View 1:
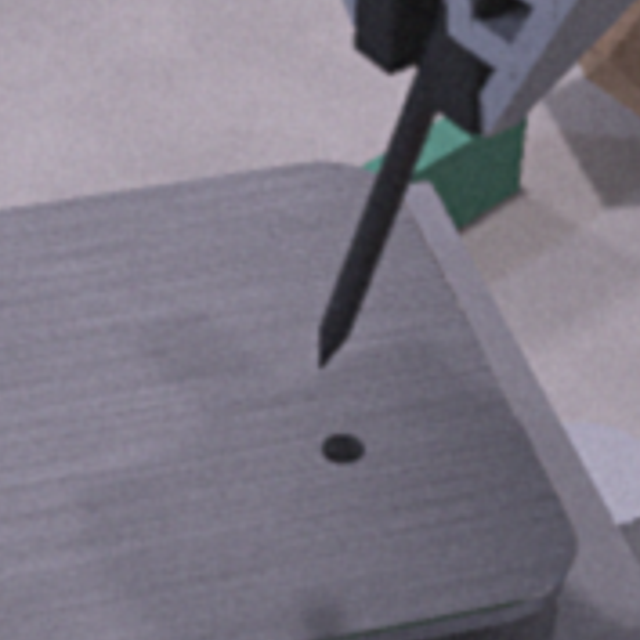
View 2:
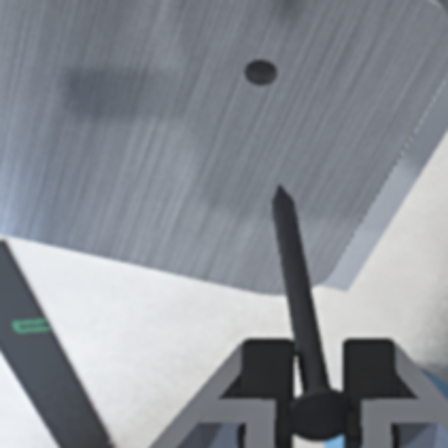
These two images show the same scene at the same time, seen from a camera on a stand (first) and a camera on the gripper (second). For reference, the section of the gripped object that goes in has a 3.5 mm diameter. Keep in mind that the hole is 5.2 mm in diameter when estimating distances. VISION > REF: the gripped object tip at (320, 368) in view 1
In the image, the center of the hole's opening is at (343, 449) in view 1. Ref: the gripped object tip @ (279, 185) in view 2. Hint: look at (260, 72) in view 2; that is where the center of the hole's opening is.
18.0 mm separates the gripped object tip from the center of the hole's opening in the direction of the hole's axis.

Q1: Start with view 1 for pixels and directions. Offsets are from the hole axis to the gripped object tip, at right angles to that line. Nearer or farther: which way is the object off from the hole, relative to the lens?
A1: Nearer

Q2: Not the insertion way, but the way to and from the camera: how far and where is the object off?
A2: 6.3 mm too close to the camera
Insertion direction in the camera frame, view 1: [-0.01, 0.73, 0.68]
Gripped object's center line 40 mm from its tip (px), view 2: (311, 361)
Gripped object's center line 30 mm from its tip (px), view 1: (407, 142)
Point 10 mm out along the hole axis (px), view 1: (346, 384)
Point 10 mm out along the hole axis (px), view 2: (258, 117)

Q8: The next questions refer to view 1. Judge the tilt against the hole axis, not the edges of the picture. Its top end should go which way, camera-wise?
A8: Toward the camera.
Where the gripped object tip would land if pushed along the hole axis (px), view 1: (315, 486)
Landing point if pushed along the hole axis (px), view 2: (281, 103)

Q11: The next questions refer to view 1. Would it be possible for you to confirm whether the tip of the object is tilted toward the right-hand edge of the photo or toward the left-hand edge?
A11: It is tilted toward the left-hand edge.
